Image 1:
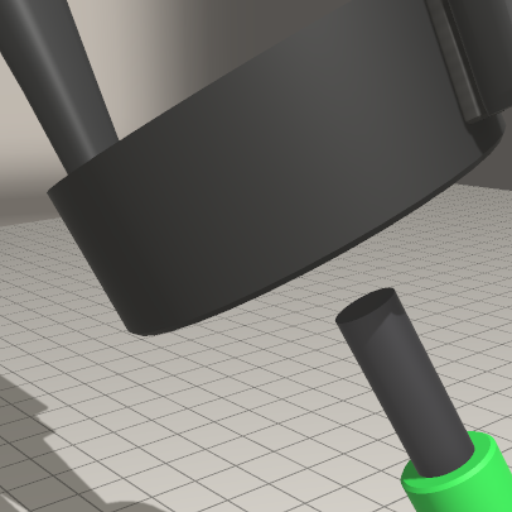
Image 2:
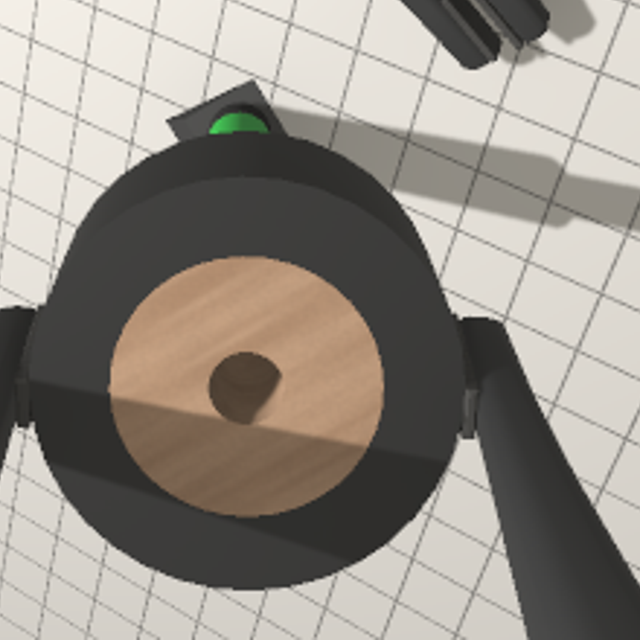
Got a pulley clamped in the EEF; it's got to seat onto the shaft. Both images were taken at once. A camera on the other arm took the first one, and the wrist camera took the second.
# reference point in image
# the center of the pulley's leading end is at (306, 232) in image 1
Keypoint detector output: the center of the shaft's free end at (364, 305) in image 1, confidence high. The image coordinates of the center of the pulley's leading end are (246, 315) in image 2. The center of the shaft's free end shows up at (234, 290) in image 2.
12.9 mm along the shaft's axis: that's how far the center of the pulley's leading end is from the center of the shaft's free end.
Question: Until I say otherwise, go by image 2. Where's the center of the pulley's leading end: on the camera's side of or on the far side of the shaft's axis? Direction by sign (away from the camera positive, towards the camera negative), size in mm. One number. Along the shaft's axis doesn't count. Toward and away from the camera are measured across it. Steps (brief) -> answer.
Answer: Image 2: leading end at (246, 315), shaft at (234, 290)
Image 1: leading end at (306, 232), shaft at (364, 305)
Let g be the gap along the axis, d the offset away from image 2's camera, and s the offset to the right in image 2
s ≈ 2.0 mm
In image 2 it looks 3.4 mm out along the axis: 0.35 g + 0.94 d - 0.01 s = 3.4
In image 1 it looks 12.5 mm out along the axis: 0.96 g + 0.22 d + 0.16 s = 12.5
Solving: g = 13.0 mm, d = -1.2 mm
=> -1.2
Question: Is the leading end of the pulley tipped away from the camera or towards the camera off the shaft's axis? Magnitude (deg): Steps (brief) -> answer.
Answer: Leading end at (246, 315)
20 mm back along its center line: (246, 382)
If it were straight, that would be at (246, 375)
The difference has a component of 7.6 px away from the camera
At about 7.55 px/mm, that's 7.6 / 7.55 = 1.0 mm
Its tail end leans asin(1.0 / 20) = 3° that way, so its leading end points towards the camera
=> 3 degrees towards
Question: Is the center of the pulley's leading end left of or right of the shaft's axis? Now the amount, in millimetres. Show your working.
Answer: Leading end at (246, 315), shaft at (234, 290)
Gap along the axis ≈ 12.9 mm
Pushed straight on, it lands at (247, 283)
Its miss has a component of 12.6 px right
Scale that way ≈ 6.37 px/mm
Offset = 12.6 / 6.37 = 2.0 mm
=> 2.0 mm right
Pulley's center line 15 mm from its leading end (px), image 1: (255, 129)
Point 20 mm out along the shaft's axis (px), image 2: (232, 342)
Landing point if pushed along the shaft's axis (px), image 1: (349, 313)
